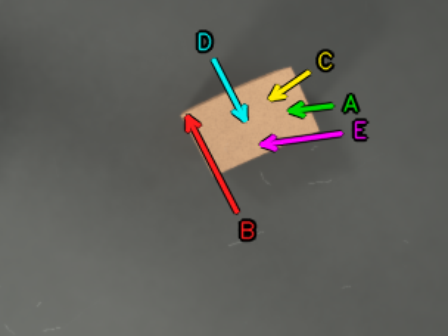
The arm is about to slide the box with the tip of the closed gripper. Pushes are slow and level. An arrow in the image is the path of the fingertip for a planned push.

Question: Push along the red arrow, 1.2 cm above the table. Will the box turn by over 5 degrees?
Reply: Yes.

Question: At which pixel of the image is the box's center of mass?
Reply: [246, 118]

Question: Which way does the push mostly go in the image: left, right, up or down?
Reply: up

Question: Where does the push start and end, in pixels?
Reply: From [236, 211] to [187, 117]
